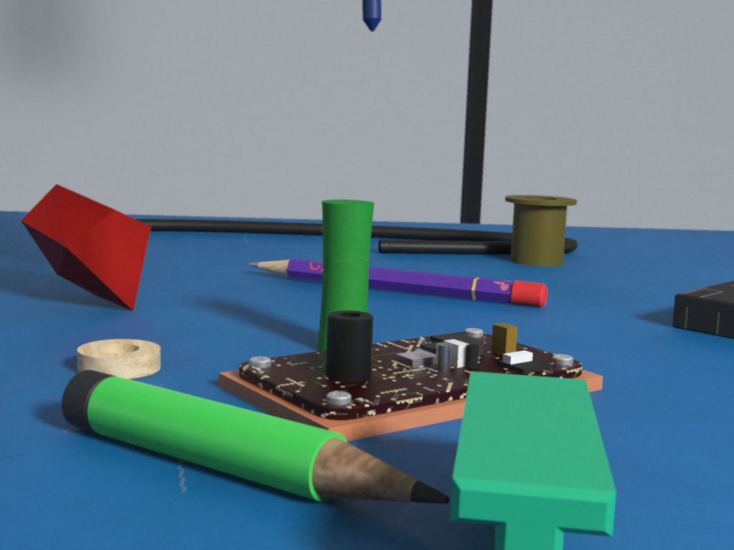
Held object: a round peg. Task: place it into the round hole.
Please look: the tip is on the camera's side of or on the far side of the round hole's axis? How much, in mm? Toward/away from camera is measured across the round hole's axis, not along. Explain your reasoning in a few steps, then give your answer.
Tip at (372, 31), round hole at (350, 314)
Gap along the axis ≈ 67.1 mm
Pushed straight in, it lands at (361, 314)
Its miss has a component of 1.0 px away from the camera
Scale that way ≈ 0.85 px/mm
Offset = 1.0 / 0.85 = 1.2 mm
Answer: Far side, 1.2 mm
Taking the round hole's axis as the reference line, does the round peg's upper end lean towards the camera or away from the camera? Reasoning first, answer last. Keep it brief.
If it were straight, the round peg would be seen about 94° from end-on
It's seen about 100° from end-on
Its upper end leans 100 - 94 = 6° away from the camera, so its tip points towards the camera
Answer: Away
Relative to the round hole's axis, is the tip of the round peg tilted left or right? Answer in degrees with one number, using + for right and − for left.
+3
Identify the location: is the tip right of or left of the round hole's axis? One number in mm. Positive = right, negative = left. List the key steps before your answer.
Tip at (372, 31), round hole at (350, 314)
Gap along the axis ≈ 67.1 mm
Pushed straight in, it lands at (361, 314)
Its miss has a component of 11.4 px right
Scale that way ≈ 4.12 px/mm
Offset = 11.4 / 4.12 = 2.8 mm
Answer: +2.8
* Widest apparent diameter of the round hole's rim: 21 px
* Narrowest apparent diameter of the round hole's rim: 4 px
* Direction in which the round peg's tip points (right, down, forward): [0.02, 1.00, 0.08]
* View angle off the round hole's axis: 78°
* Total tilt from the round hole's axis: 6°
